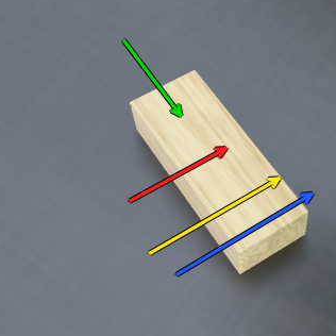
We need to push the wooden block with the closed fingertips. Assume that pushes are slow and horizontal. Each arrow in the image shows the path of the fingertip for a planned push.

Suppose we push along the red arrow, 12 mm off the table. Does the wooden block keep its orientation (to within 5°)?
No.
